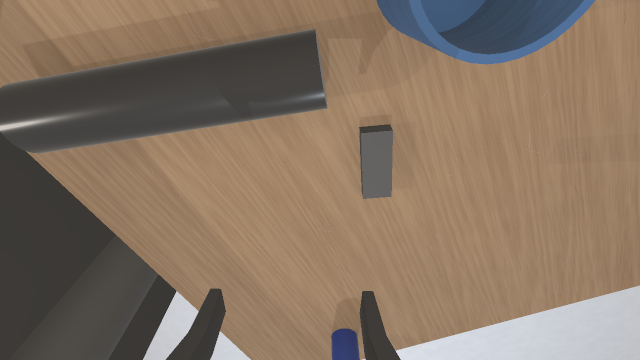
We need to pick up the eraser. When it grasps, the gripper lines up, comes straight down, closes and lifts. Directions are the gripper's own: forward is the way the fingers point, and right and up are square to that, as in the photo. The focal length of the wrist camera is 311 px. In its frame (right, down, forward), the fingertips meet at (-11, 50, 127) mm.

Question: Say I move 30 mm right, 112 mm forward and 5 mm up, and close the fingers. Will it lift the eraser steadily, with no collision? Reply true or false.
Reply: false

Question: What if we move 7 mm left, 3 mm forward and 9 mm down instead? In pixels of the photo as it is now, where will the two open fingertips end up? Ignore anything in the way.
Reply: (212, 308) and (342, 310)

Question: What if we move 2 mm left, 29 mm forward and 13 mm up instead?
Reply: (231, 229) and (351, 231)

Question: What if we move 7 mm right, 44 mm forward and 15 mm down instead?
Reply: (262, 252) and (363, 253)
